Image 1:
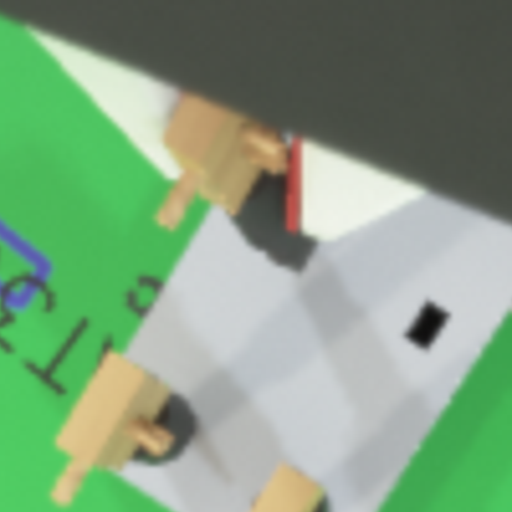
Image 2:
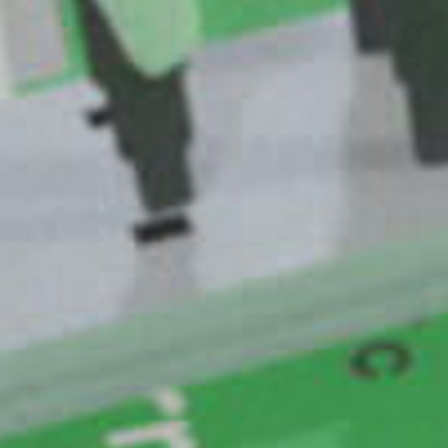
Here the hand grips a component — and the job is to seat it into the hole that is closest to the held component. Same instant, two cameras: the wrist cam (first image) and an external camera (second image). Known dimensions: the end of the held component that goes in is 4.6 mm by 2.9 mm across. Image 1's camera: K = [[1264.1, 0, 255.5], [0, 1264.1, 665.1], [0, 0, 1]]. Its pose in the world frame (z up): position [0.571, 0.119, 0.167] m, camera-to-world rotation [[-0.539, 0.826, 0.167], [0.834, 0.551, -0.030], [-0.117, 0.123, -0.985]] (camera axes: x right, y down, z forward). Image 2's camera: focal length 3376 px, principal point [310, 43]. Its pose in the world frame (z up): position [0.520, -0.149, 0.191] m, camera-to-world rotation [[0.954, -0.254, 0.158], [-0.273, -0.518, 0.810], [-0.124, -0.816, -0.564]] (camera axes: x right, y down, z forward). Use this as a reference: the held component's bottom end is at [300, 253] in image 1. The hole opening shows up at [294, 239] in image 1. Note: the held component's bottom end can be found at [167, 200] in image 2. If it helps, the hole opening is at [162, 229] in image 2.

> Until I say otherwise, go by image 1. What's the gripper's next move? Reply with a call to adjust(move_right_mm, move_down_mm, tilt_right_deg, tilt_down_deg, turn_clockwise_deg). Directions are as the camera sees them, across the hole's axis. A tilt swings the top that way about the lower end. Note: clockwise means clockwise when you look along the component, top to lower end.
adjust(-0.9, -2.0, 5, 5, 2)
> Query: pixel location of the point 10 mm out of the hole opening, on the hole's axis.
[286, 221]
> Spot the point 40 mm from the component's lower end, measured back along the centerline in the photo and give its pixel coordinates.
[226, 125]
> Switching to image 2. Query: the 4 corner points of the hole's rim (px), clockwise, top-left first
[128, 225], [185, 210], [195, 232], [138, 248]
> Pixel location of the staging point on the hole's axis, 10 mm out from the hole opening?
[144, 139]
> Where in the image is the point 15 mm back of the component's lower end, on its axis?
[142, 76]
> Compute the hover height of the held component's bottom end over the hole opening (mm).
2 mm
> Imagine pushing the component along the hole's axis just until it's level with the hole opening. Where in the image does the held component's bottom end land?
[170, 214]
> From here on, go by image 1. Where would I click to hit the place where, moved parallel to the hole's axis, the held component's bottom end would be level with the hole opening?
[301, 256]
